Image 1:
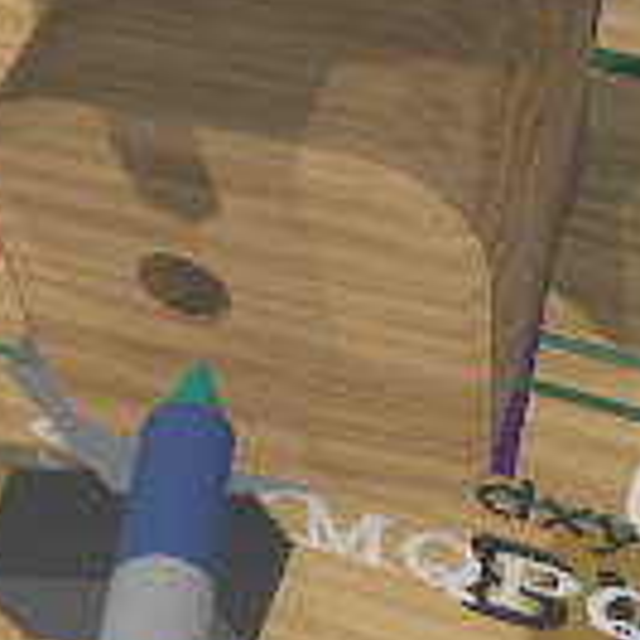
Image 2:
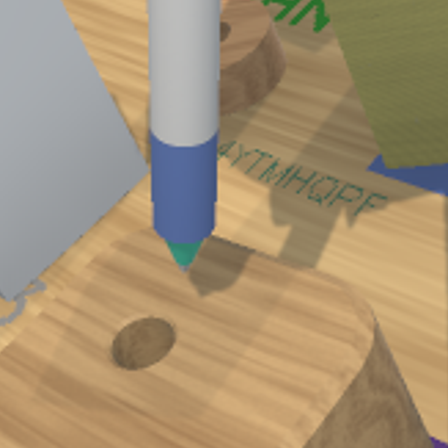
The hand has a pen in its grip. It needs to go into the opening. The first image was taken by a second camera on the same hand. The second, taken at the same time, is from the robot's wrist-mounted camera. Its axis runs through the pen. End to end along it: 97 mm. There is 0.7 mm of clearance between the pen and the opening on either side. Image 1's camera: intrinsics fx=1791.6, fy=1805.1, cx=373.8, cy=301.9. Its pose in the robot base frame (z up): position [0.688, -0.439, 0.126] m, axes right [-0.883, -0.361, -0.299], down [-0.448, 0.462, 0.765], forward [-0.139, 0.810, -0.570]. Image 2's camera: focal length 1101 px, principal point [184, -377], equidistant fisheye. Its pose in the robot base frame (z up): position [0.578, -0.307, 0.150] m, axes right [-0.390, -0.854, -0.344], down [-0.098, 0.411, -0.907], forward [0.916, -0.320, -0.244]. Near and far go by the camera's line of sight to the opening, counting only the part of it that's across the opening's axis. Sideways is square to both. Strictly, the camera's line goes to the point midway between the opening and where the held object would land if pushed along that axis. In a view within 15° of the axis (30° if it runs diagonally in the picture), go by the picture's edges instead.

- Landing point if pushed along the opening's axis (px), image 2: [213, 321]

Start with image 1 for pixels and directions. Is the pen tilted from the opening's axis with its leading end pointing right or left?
Left
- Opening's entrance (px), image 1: [179, 289]
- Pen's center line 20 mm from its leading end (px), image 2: [184, 155]

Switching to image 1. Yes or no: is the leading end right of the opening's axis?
Yes

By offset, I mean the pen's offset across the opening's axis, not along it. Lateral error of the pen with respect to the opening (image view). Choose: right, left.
Right
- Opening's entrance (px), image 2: [140, 340]
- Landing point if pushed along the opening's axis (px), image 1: [246, 257]
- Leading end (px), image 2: [184, 270]

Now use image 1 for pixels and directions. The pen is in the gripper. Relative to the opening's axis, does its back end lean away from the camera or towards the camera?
Towards
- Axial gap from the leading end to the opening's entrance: 10.9 mm
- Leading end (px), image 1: [201, 358]
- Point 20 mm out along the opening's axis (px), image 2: [78, 245]
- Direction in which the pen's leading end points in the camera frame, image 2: [0.00, 0.96, 0.26]
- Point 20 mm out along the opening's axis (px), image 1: [92, 475]

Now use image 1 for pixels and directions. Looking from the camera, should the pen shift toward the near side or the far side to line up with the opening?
Far side

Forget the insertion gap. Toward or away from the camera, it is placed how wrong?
Too much toward the camera
